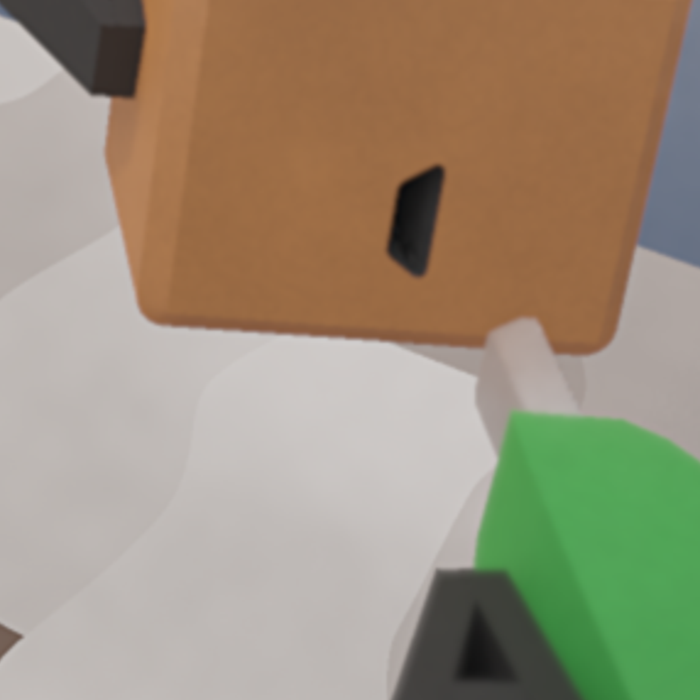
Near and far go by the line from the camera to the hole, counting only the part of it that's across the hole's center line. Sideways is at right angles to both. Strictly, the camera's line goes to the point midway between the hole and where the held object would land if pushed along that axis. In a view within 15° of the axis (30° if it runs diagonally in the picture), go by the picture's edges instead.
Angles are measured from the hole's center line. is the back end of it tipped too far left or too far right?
left

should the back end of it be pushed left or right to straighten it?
right

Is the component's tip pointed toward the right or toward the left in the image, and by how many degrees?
Toward the right, 4°

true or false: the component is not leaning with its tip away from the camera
true
